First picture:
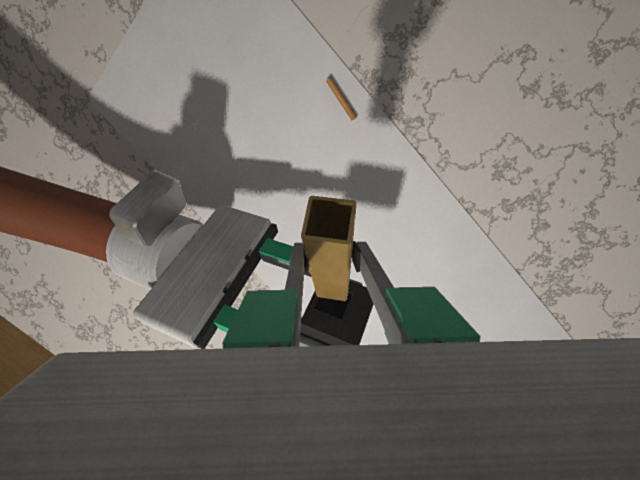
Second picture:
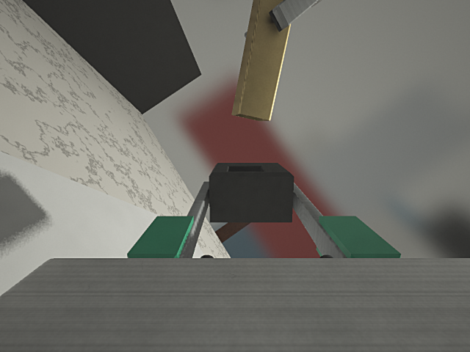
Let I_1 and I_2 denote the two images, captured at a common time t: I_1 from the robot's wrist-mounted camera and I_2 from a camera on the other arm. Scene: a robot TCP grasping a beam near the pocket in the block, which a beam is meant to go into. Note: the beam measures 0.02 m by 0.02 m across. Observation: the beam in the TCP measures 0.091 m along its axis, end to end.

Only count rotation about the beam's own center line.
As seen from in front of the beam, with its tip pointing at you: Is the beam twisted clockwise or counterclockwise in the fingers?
counterclockwise

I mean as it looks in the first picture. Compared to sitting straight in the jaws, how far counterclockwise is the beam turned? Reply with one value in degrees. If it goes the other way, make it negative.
-11
